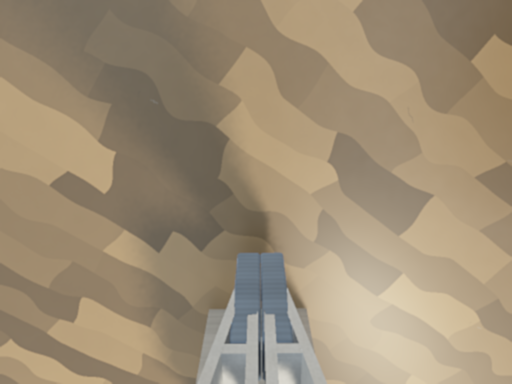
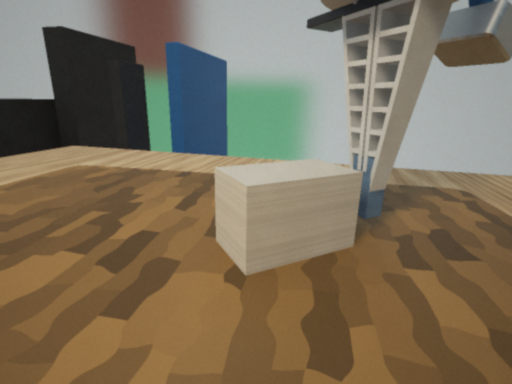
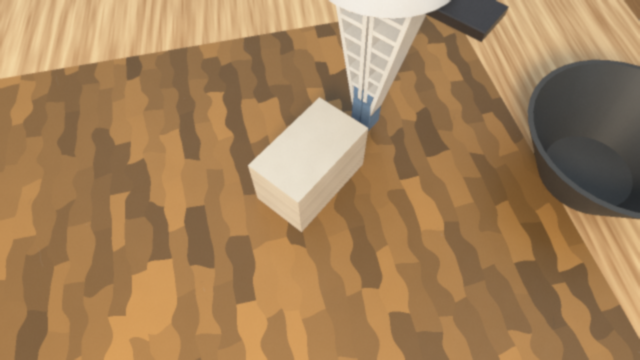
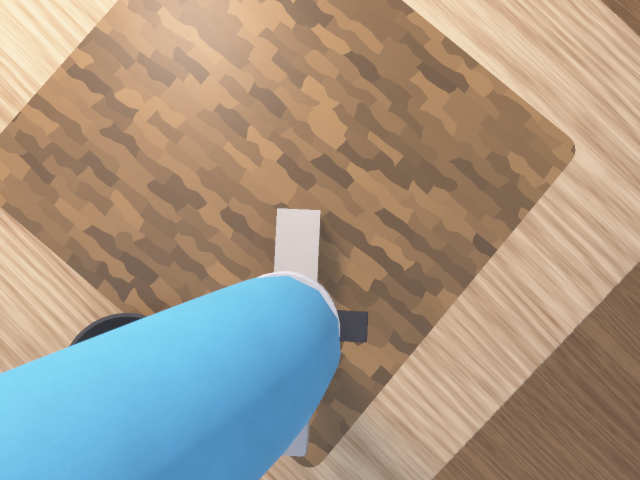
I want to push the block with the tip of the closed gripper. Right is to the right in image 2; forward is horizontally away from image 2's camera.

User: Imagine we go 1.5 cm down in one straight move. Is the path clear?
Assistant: No
